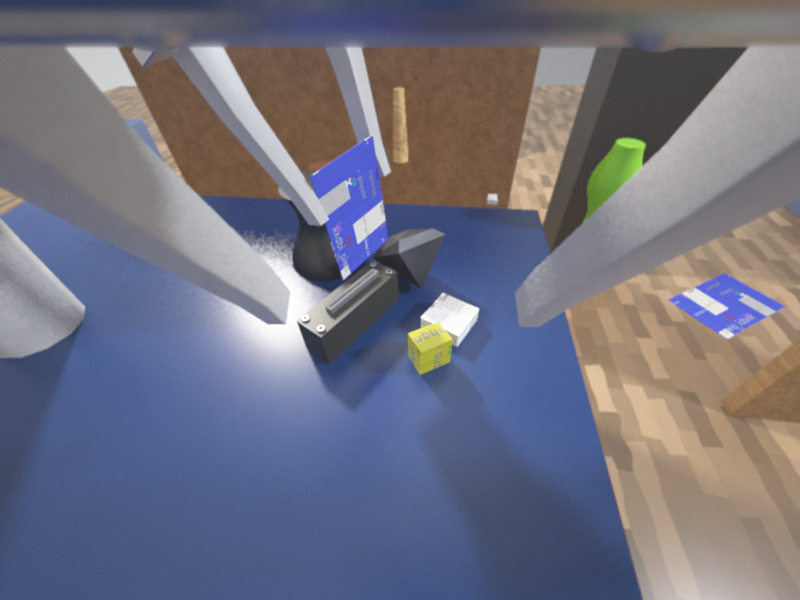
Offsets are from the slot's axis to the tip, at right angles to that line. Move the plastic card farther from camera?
Yes

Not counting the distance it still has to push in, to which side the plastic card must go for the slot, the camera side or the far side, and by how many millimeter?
To the far side, 4.5 mm.

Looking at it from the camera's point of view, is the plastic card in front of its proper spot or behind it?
front

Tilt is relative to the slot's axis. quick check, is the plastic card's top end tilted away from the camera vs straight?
no

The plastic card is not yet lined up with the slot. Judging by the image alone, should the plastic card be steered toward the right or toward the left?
Toward the left

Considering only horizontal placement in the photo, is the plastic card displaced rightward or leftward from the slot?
It's displaced rightward.

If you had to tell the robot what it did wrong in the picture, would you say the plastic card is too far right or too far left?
I'd say it's too far right.

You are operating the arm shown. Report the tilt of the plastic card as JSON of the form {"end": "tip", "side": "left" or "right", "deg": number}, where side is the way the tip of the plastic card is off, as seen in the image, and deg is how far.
{"end": "tip", "side": "right", "deg": 4.0}

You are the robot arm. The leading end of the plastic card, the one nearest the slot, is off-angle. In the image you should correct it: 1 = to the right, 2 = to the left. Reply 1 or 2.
2

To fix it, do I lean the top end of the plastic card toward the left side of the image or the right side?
Right side
